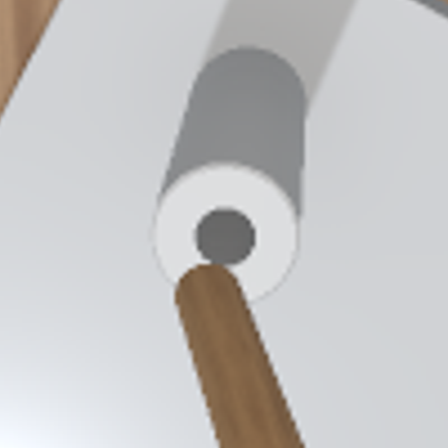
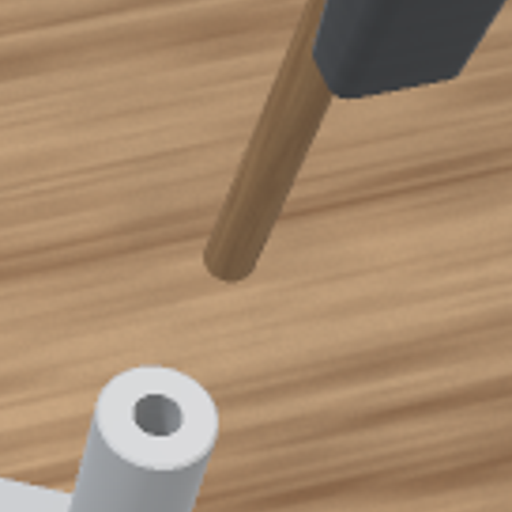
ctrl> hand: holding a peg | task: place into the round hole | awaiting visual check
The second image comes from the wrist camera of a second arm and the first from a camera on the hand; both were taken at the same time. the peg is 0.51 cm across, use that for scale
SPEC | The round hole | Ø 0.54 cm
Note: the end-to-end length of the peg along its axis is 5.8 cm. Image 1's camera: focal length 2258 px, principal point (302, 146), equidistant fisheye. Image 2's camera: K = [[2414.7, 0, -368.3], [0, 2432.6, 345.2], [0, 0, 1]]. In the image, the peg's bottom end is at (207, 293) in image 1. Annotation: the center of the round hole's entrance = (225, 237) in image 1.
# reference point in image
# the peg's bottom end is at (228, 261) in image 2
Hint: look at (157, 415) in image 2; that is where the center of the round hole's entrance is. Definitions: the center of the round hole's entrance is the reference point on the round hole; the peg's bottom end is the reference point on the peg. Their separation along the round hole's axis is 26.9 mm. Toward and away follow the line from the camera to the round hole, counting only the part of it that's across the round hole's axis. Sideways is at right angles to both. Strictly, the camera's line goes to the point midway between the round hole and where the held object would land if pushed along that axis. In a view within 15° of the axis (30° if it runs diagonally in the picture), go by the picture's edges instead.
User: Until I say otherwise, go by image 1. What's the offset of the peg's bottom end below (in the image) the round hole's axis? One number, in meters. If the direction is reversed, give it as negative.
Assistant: -0.003

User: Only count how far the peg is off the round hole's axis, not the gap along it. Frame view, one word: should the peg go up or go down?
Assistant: down

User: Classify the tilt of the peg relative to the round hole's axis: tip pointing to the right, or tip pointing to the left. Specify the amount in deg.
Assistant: left, 9°

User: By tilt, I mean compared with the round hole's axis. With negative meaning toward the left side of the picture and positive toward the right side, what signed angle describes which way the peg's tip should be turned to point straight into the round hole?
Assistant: +9°
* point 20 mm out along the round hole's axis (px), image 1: (214, 302)
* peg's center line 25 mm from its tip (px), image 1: (250, 415)
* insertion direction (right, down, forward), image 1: [0.01, -0.22, 0.98]
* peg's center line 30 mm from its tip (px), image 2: (295, 108)
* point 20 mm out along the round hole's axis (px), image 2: (189, 308)
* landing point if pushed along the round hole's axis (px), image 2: (181, 409)
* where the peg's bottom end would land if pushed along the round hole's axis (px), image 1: (223, 206)

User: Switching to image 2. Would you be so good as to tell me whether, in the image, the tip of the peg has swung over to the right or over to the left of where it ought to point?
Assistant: It has swung 3° over to the left.

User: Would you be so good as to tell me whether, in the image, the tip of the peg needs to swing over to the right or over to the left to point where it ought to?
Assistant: It needs to swing 3° over to the right.

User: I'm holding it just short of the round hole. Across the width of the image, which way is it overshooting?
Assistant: To the right.

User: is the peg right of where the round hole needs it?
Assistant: yes
